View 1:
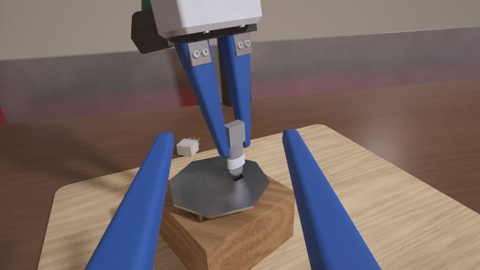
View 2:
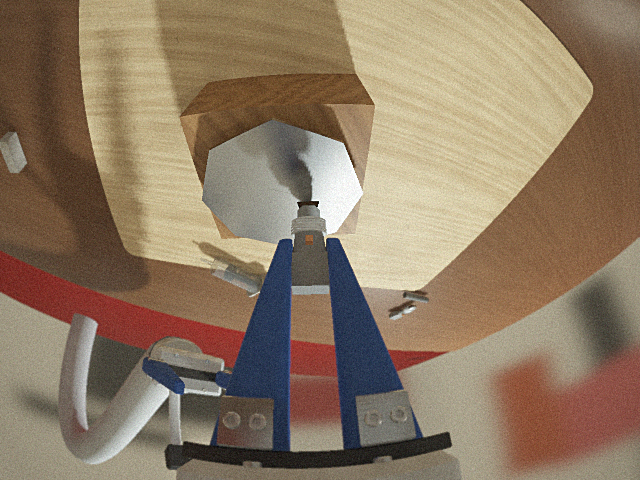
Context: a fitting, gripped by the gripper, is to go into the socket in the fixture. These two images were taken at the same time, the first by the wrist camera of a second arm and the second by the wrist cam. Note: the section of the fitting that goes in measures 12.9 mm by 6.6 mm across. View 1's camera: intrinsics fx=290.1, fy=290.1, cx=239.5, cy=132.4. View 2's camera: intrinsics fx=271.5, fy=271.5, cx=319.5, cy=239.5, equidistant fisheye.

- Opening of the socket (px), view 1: [237, 177]
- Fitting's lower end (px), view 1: [236, 174]
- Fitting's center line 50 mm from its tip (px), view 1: [234, 127]
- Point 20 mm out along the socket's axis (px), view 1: [236, 159]
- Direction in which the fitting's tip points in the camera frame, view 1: [0.05, 0.89, 0.46]
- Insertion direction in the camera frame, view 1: [0.04, 0.90, 0.44]
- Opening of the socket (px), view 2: [308, 205]
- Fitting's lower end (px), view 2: [308, 207]
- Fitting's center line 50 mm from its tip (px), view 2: [310, 283]
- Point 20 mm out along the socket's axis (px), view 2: [309, 230]
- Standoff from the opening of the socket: 3.0 mm
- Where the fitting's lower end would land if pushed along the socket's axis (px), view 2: [308, 204]
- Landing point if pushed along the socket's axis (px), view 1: [237, 177]
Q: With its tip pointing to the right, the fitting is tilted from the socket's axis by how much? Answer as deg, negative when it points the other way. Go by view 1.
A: 0.2
